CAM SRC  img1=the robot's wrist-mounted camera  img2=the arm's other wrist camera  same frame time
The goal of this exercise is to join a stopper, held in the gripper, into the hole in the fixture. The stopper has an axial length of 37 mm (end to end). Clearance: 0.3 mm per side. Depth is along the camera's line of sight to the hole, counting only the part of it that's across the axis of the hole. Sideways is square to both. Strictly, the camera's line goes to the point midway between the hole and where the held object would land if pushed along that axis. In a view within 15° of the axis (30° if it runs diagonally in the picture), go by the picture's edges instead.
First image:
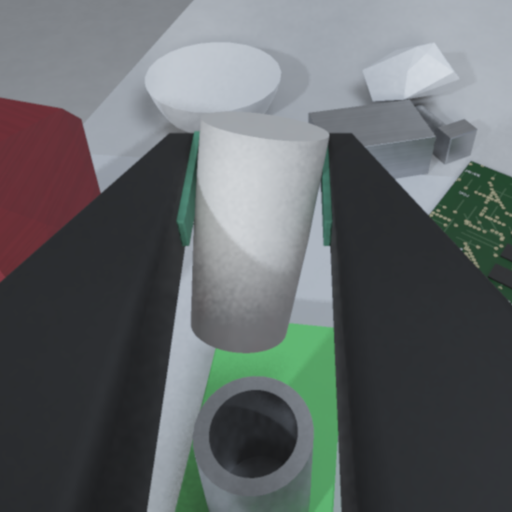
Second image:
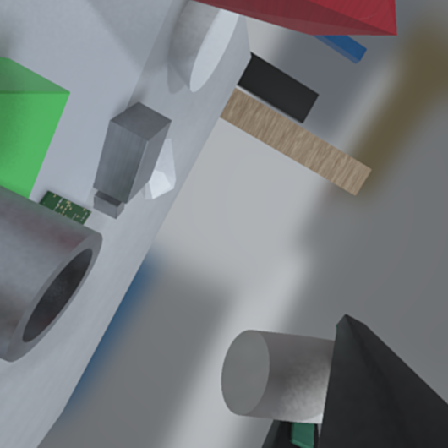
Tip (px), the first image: (239, 325)
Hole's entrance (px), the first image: (253, 431)
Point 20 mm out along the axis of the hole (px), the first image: (249, 385)
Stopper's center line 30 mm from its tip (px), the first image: (260, 164)
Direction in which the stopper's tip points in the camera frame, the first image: [-0.14, 0.95, 0.27]
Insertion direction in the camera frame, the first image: [-0.01, 0.75, 0.66]
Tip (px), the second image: (243, 370)
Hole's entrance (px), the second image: (61, 293)
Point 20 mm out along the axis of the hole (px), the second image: (153, 333)
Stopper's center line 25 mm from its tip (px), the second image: (319, 378)
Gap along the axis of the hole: 41.0 mm
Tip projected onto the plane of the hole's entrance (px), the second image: (62, 290)
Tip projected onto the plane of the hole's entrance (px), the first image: (249, 431)
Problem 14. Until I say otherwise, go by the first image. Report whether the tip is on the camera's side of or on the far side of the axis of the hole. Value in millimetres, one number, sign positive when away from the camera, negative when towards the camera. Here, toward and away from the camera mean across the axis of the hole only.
0.1
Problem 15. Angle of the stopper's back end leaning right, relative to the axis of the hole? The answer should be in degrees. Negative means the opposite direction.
12
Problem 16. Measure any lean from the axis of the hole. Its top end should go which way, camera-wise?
Toward the camera.
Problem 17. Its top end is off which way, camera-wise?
Away from the camera.
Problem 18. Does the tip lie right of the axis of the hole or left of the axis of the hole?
Left
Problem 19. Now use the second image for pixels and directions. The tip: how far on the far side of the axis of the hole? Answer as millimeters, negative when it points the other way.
-0.6
